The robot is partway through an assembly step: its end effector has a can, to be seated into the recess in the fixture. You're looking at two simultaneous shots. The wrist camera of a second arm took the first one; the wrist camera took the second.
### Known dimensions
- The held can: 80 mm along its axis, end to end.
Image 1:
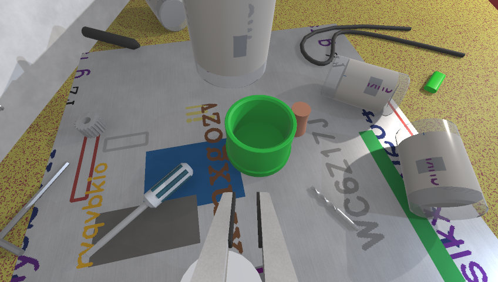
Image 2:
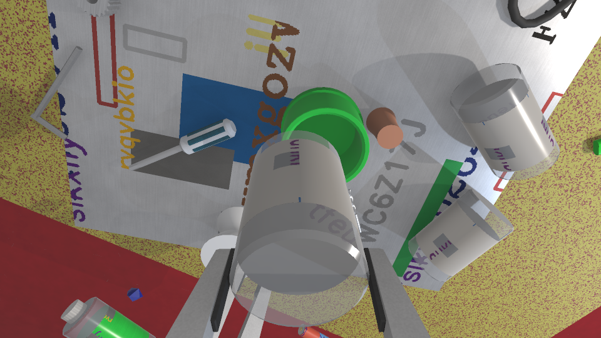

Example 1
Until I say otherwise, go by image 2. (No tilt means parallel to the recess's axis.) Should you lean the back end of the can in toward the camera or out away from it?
toward
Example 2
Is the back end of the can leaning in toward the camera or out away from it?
away
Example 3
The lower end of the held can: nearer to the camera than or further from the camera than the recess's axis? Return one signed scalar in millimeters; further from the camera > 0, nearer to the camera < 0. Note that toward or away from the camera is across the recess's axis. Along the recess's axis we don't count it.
-17.0
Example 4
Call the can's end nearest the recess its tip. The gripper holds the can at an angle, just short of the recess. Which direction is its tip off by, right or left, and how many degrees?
Left, 2 degrees
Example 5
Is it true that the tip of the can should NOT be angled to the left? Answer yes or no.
yes
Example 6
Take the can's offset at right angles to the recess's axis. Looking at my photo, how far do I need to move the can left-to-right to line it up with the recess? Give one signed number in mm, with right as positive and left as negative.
+18.1 mm
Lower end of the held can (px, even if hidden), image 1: (231, 65)
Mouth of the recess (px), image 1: (260, 121)
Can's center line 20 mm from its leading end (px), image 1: (230, 39)
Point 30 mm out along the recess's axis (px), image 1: (262, 98)
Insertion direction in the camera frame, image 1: [0.00, 0.53, 0.85]
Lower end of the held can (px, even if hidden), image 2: (297, 169)
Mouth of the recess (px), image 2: (324, 151)
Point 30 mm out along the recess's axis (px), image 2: (327, 170)
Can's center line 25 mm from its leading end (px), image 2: (297, 194)
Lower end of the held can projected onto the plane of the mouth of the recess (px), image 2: (298, 130)
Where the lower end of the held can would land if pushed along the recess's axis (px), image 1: (234, 115)
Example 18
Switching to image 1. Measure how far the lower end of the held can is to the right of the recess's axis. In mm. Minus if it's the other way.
-24.0
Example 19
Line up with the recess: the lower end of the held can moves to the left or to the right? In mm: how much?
24.0 mm right
